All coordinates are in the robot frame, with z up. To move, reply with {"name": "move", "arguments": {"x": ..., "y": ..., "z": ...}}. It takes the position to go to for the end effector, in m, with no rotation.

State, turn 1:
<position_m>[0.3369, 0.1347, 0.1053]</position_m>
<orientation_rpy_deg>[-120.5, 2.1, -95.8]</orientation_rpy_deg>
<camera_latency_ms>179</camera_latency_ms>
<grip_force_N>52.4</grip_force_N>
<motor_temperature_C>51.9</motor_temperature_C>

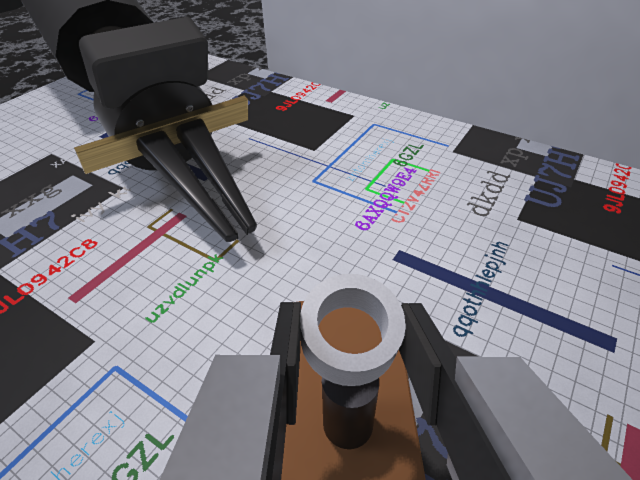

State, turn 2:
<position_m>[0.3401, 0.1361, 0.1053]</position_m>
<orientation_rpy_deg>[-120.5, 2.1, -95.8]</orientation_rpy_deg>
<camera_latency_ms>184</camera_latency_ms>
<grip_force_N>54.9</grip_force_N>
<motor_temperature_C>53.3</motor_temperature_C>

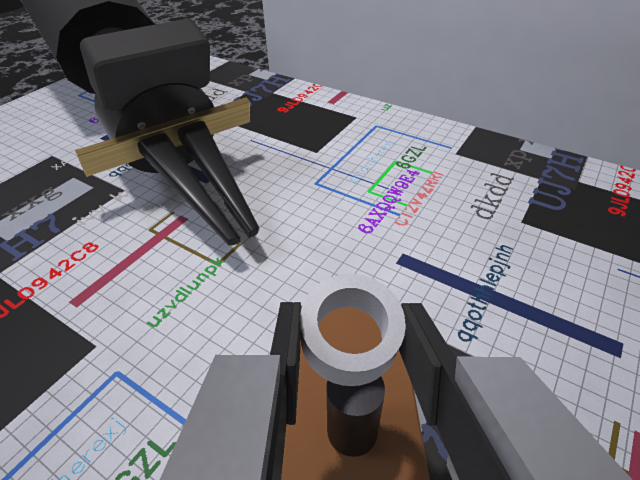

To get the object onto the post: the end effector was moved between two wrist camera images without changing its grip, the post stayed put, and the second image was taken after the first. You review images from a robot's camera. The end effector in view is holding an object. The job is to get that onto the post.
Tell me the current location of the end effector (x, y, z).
[0.3401, 0.1361, 0.1053]
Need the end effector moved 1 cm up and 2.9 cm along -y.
{"name": "move", "arguments": {"x": 0.3401, "y": 0.1071, "z": 0.1153}}
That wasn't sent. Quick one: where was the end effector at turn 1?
[0.3369, 0.1347, 0.1053]
